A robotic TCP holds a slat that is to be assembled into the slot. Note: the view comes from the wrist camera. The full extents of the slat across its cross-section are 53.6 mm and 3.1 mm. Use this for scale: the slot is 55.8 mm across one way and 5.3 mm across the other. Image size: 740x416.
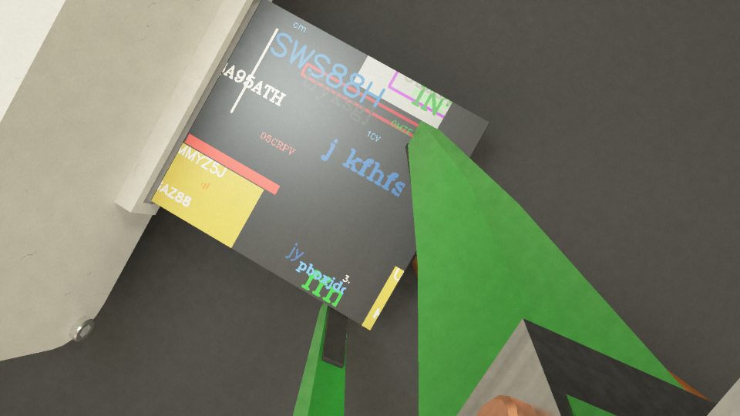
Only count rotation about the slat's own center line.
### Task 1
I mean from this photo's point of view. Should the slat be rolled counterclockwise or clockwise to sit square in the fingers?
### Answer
counterclockwise

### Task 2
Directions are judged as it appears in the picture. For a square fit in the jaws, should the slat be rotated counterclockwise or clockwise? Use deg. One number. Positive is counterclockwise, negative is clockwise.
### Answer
+18

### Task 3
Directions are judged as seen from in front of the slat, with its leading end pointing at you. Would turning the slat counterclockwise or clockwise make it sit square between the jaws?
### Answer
clockwise

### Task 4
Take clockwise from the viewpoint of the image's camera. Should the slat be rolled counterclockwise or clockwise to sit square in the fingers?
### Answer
counterclockwise
